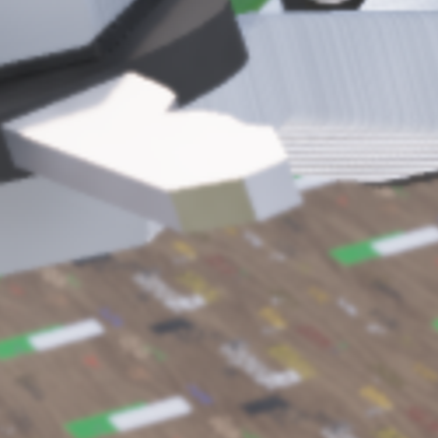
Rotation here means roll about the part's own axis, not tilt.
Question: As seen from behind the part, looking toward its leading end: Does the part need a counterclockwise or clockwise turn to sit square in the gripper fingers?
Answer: counterclockwise
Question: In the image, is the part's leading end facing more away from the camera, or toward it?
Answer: toward
